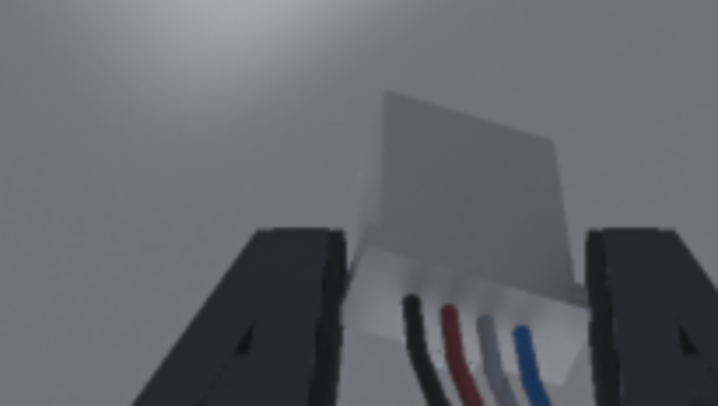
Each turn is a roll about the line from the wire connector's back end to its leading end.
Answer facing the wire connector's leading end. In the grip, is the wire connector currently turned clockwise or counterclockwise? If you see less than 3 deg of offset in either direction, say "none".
Counterclockwise
